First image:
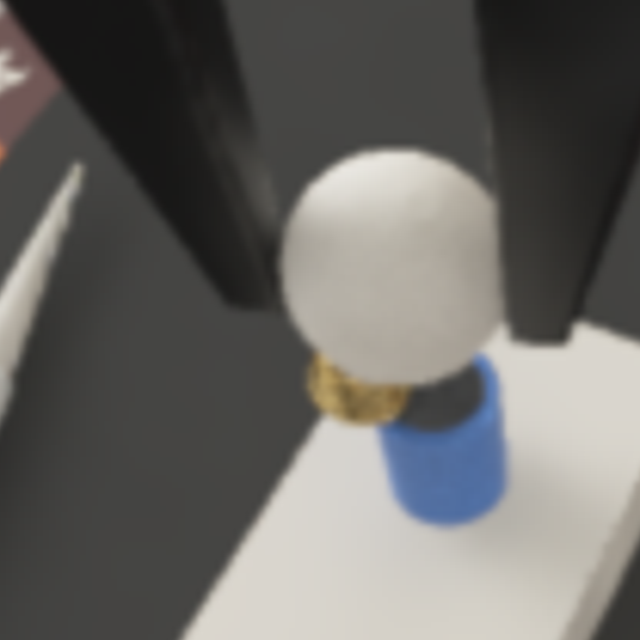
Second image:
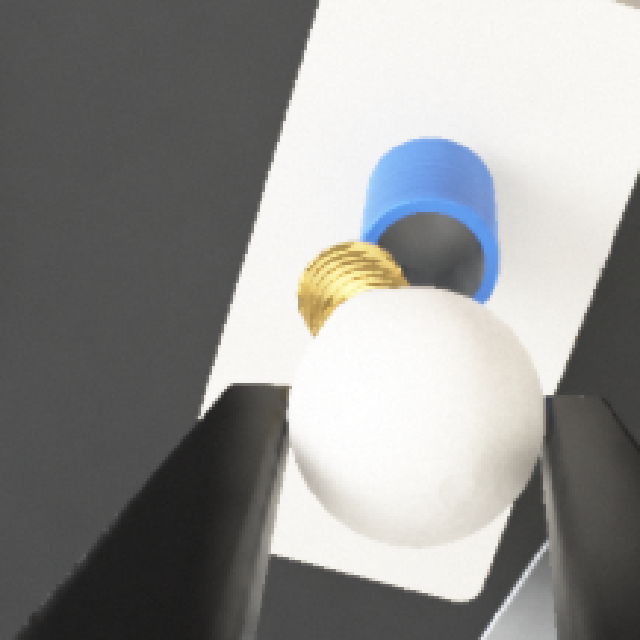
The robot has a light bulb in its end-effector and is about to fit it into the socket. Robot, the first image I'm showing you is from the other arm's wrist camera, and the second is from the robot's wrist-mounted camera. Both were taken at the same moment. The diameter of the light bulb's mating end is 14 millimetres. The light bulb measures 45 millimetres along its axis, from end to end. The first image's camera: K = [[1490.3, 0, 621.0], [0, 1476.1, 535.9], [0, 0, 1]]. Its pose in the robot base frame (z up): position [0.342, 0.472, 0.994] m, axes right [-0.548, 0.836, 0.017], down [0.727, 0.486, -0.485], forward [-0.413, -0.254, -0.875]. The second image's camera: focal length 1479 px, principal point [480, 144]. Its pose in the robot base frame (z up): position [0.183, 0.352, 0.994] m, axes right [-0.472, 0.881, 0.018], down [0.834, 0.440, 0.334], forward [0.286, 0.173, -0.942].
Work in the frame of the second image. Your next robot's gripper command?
Swing the light bulb's tail end 18° left, pivoting on its leading end. Move the light bulb 10 mm right and 3 mm toward the camera. Then push it straight in.
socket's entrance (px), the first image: [435, 389]
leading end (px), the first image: [358, 386]
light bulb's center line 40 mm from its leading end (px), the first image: [413, 229]
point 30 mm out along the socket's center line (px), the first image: [412, 253]
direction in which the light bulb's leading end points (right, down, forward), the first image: [-0.32, 0.38, 0.87]
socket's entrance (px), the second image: [428, 265]
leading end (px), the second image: [347, 286]
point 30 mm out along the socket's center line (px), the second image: [424, 376]
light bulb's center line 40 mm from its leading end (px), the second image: [441, 461]
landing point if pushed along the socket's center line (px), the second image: [348, 279]
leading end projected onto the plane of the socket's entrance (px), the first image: [360, 394]
